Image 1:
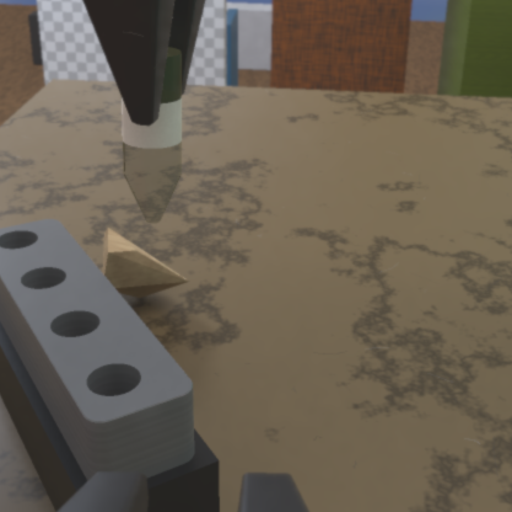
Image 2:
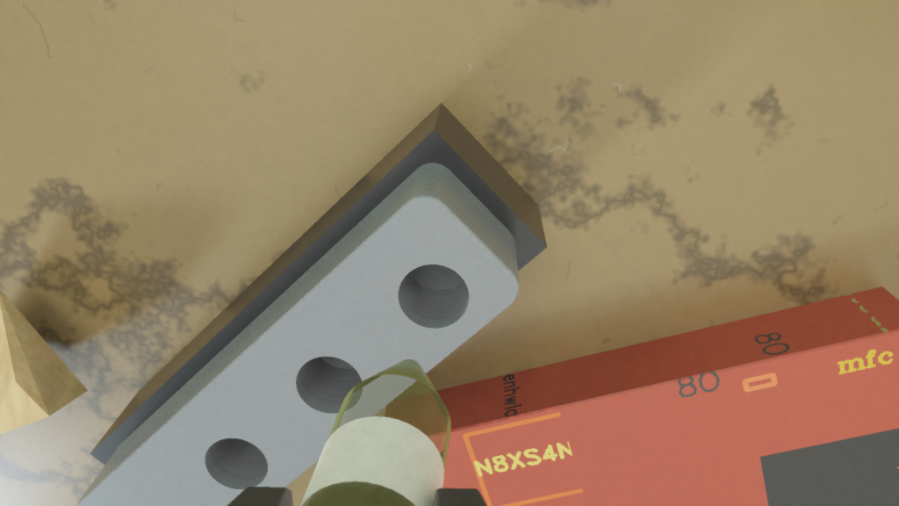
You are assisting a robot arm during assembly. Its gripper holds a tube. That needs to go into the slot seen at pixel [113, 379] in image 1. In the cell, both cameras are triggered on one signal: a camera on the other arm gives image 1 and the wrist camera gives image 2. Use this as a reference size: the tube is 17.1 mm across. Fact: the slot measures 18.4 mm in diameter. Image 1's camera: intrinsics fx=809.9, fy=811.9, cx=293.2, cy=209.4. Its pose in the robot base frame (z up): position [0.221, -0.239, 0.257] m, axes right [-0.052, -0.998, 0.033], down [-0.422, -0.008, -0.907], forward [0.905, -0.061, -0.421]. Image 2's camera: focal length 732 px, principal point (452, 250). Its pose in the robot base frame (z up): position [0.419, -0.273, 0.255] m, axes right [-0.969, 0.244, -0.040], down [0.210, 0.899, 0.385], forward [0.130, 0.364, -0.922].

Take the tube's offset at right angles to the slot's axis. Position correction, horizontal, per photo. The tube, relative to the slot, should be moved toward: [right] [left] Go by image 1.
Left
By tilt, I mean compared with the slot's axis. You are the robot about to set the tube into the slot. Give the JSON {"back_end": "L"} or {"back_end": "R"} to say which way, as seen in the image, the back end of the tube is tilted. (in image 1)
{"back_end": "R"}
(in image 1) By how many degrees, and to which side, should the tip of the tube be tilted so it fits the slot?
2° to the right
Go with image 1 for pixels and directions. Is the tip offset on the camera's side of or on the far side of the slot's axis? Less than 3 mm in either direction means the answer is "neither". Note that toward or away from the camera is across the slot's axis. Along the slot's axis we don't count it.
camera's side
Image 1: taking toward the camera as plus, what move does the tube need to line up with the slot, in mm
-6.7 mm
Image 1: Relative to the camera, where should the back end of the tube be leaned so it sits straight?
Toward the camera
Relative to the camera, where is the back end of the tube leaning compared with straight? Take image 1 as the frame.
Away from the camera
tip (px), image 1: (153, 220)
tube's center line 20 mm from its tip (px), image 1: (152, 158)
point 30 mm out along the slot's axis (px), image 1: (108, 304)
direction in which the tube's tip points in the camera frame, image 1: [-0.05, 0.92, 0.38]
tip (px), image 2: (409, 370)
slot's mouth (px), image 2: (433, 296)
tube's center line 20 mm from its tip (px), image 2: (389, 442)
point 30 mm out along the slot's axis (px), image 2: (424, 357)
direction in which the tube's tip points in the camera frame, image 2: [0.09, -0.37, 0.92]
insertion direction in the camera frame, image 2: [0.04, -0.38, 0.92]
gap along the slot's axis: 62.5 mm
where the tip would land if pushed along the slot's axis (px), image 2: (433, 236)
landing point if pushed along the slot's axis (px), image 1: (160, 386)
